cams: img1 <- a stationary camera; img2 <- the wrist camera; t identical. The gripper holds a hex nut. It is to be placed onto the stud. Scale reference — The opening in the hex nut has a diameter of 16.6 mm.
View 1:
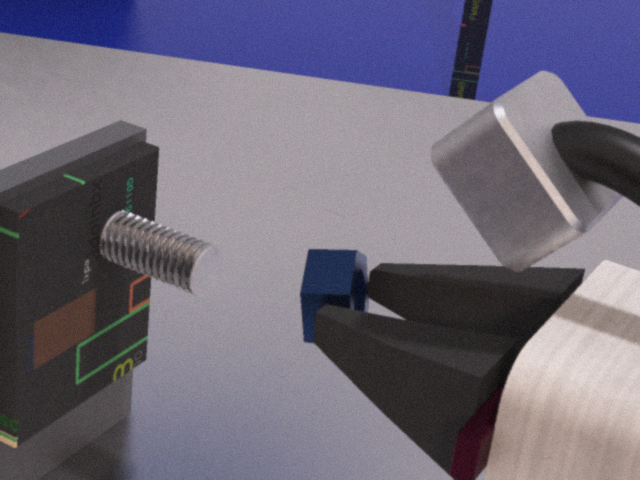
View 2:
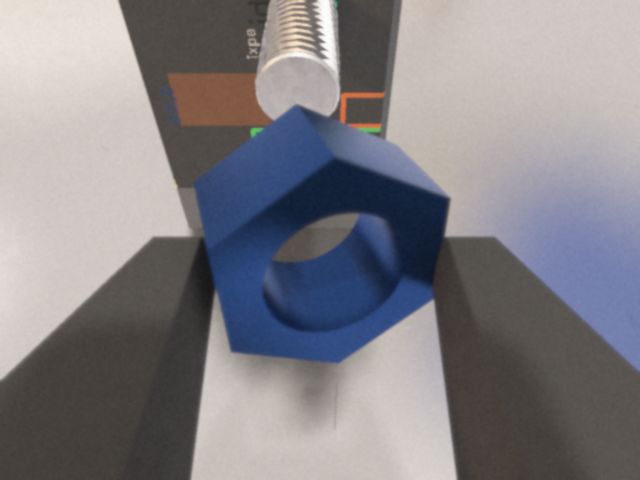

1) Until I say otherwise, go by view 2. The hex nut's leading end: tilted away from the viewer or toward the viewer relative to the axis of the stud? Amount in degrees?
Away, 13°
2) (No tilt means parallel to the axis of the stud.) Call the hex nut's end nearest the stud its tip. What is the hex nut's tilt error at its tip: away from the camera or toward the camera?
The tip is off by 13° away from the camera.
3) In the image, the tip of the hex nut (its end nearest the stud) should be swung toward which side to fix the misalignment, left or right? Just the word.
right
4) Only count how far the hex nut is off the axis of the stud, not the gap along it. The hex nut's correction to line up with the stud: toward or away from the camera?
Away
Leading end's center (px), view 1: (311, 297)
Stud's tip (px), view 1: (207, 271)
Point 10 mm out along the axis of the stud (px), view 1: (236, 282)
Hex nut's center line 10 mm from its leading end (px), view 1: (347, 298)
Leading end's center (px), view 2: (302, 211)
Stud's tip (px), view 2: (297, 93)
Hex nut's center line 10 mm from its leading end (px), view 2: (326, 258)
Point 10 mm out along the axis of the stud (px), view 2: (295, 126)
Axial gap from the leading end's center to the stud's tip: 33.5 mm
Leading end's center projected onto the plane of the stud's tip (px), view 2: (308, 77)
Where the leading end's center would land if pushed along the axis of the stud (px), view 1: (212, 259)
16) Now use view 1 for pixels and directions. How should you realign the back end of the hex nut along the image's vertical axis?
Tilt it down
